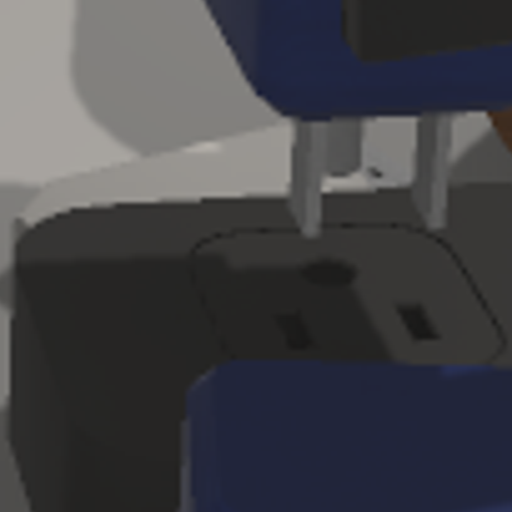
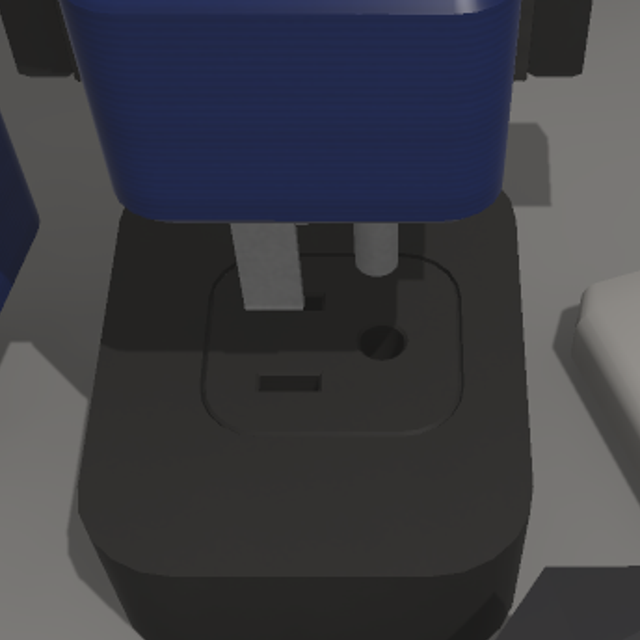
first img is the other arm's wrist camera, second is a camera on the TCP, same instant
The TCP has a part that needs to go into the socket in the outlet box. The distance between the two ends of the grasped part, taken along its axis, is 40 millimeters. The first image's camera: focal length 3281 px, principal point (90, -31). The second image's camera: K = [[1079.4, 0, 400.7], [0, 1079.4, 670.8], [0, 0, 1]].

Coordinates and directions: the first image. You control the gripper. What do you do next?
It's lined up and straight, so slide it straight in.
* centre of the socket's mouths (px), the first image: (342, 299)
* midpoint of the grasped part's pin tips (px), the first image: (351, 196)
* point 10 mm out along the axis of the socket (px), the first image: (349, 211)
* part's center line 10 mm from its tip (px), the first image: (358, 105)
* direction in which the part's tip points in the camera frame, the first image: [-0.04, 0.92, 0.40]
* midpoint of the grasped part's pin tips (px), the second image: (324, 264)
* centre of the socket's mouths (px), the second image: (333, 340)
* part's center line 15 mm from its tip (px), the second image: (314, 146)
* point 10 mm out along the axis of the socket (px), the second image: (328, 277)
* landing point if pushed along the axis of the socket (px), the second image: (330, 340)
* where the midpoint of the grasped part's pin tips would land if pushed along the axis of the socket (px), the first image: (343, 301)
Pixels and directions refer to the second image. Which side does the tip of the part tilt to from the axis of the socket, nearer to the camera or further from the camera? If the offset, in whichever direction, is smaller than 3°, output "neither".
neither
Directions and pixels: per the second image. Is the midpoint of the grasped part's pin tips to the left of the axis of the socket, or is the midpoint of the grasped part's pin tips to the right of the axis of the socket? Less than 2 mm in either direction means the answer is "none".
none
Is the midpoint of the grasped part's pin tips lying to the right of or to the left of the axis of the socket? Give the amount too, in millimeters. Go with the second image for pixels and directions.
0.4 mm left
